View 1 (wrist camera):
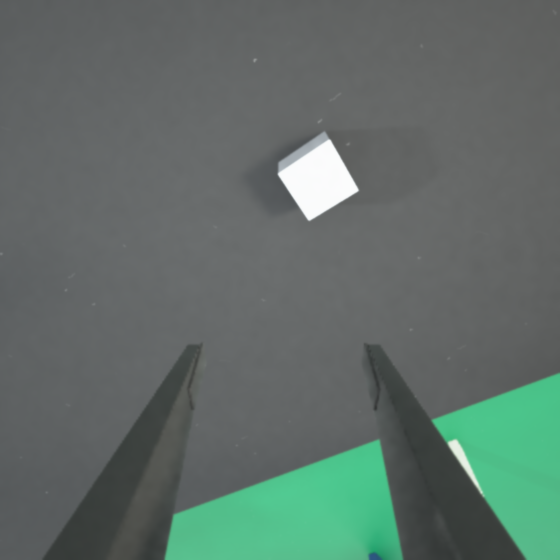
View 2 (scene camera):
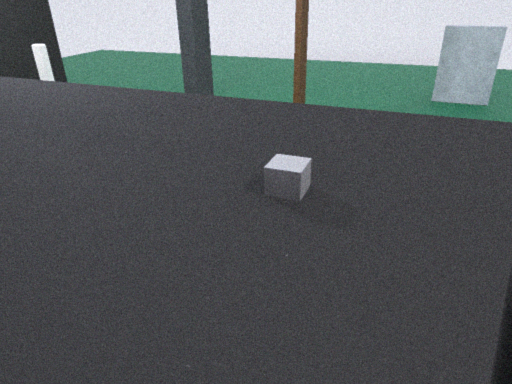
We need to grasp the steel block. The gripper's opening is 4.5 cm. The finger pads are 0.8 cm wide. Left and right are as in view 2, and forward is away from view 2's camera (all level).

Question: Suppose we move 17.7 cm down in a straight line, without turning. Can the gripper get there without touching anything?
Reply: No
